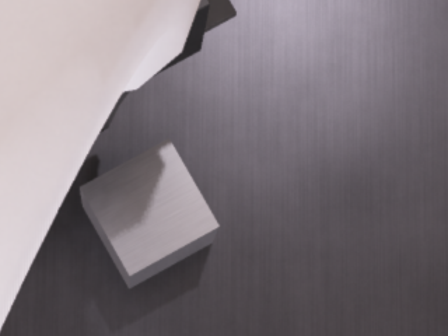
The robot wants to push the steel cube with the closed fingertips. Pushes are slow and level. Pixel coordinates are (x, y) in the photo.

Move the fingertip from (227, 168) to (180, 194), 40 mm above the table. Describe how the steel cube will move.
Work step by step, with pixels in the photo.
In the photo, it goes mostly left.
The center of mass is at (148, 215). Projected to the push's height, it's at (149, 210).
The push's line passes through the center of mass.
Pushing left, through the center of mass, slides it with almost no turn.
Answer: It slides along with almost no turn.
